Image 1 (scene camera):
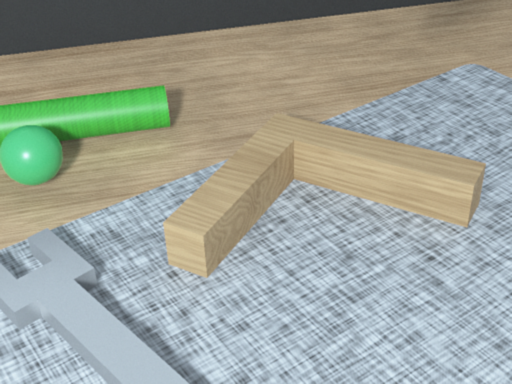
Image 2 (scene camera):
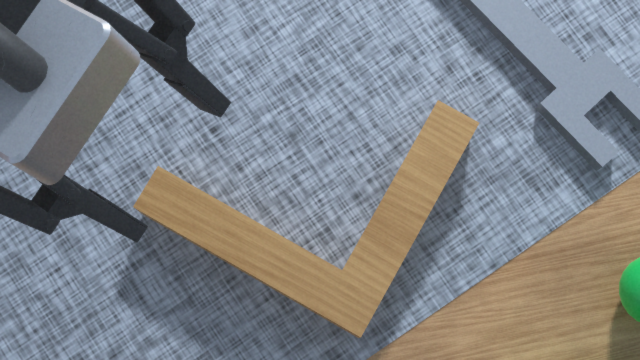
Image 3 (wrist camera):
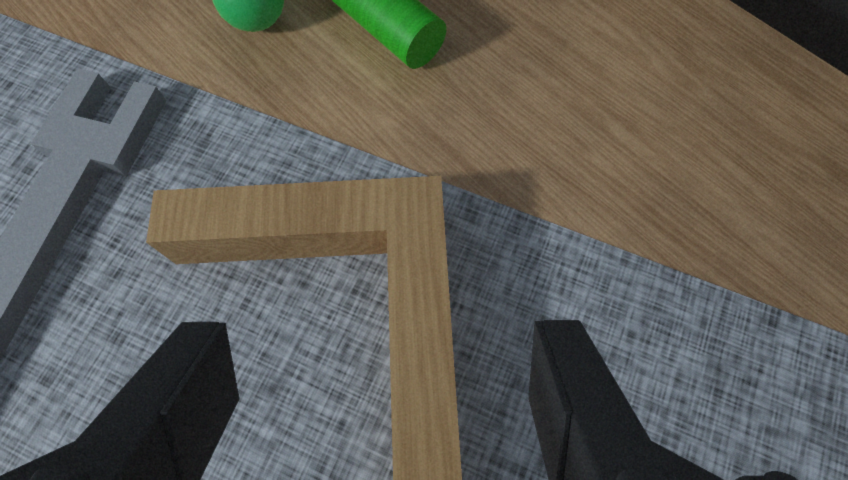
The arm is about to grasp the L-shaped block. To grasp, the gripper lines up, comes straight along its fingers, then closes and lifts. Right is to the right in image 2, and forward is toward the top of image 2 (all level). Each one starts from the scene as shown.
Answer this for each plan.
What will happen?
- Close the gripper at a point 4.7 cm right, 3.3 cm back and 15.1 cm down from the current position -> It's held firmly, and lifts cleanly.
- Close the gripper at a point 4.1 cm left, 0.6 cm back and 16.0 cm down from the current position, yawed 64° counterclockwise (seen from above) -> It slips out as the fingers close.
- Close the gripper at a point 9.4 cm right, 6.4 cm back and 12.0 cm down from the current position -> The fingers miss it, and close on air.
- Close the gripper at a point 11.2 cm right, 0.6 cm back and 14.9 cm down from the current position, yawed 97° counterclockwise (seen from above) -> It's held firmly, and lifts cleanly.
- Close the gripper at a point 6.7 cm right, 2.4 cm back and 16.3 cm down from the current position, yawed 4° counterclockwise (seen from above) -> A finger hits the L-shaped block on the way in.
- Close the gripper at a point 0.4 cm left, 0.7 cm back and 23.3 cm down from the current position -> A finger hits the table on the way in.
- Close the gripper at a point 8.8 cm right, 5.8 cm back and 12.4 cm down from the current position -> The fingers miss it, and close on air.
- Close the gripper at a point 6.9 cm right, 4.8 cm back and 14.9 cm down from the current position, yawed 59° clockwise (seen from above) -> A finger hits the L-shaped block on the way in.
